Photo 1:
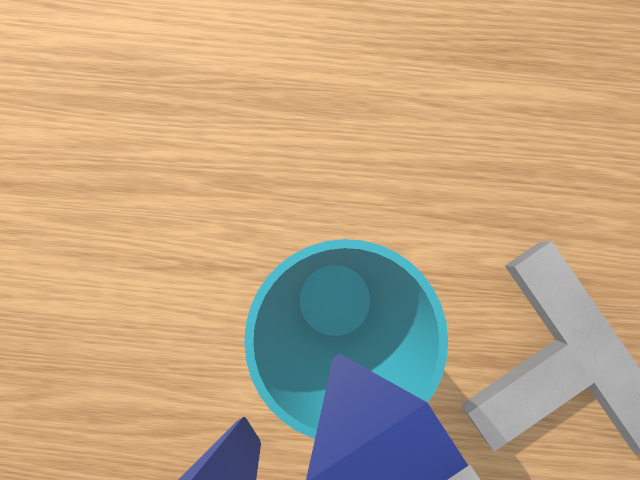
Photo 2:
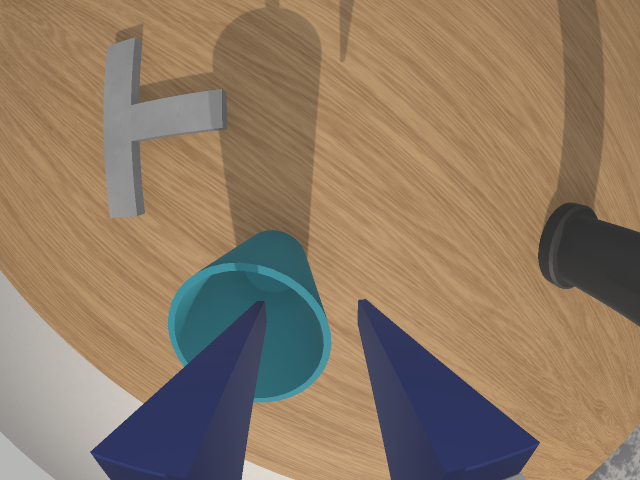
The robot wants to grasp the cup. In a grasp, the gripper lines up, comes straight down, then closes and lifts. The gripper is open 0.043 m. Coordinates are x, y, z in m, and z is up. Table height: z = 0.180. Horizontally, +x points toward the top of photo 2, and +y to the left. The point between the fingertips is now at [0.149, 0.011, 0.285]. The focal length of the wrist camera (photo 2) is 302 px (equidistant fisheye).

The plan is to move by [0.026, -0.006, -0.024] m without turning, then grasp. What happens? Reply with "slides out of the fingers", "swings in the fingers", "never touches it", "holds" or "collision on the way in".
collision on the way in

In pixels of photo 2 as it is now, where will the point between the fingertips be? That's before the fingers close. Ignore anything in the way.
[323, 244]

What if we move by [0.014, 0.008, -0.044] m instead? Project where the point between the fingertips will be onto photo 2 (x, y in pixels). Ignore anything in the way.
[297, 255]

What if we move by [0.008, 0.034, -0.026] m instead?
[248, 276]
